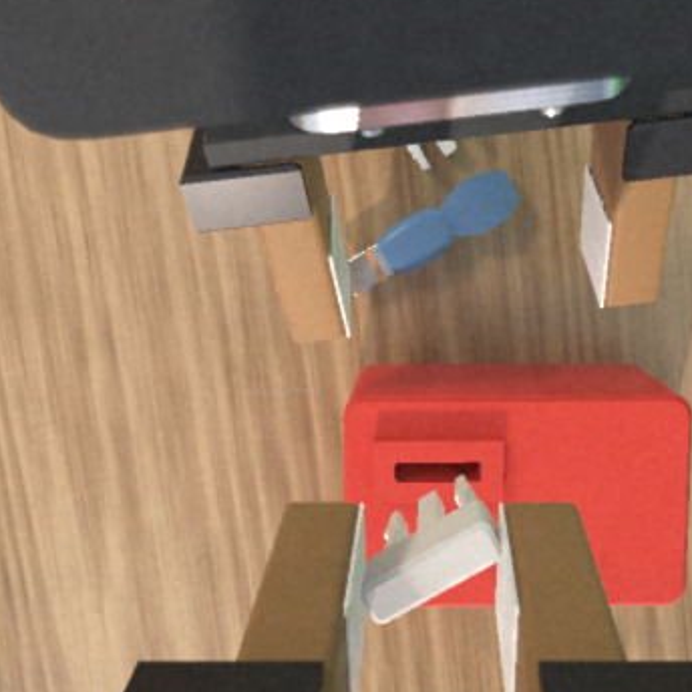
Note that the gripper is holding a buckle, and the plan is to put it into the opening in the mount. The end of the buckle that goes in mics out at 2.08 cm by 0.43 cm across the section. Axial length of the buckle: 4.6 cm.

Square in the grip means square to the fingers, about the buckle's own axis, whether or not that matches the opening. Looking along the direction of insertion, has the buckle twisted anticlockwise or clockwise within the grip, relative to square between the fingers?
anticlockwise
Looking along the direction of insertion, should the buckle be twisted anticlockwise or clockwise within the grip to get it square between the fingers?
clockwise
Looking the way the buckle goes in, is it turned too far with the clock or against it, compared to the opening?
Against it
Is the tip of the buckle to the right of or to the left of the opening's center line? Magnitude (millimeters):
Left, 2 mm
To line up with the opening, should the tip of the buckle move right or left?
Right
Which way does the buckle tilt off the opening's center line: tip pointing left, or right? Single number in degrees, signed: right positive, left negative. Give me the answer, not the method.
0
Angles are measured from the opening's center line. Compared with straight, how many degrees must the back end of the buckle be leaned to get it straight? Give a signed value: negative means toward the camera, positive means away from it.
+7°
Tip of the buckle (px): (431, 502)
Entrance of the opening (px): (438, 472)
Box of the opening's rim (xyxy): [394, 462, 482, 482]
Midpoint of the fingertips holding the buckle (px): (431, 557)
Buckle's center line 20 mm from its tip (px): (431, 528)
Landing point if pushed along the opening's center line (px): (430, 477)
